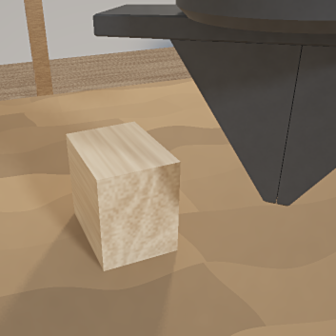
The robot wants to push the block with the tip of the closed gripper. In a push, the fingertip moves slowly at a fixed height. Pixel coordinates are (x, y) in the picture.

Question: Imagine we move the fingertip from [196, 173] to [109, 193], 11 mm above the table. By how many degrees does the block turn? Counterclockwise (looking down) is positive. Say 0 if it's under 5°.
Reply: 44
